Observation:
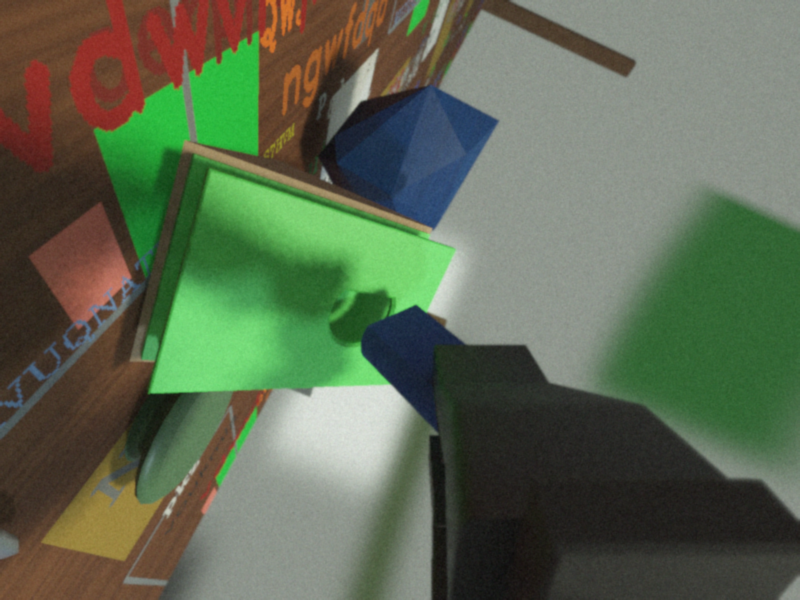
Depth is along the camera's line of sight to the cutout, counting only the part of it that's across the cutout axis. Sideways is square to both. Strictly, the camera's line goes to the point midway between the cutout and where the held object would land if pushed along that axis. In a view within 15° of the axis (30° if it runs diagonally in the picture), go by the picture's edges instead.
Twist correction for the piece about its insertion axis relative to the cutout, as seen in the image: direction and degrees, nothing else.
clockwise 25.0°
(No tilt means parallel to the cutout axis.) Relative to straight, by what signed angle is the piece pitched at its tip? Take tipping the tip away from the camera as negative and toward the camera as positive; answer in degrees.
+10.1°
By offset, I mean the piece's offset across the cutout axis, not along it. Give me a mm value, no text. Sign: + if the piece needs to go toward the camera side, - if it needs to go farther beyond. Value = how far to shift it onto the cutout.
2
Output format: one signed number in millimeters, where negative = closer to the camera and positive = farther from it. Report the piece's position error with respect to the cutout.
2
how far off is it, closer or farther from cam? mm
farther, 2 mm
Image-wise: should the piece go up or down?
Down
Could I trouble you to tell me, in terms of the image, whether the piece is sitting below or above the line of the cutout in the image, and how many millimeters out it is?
Above, 2 mm
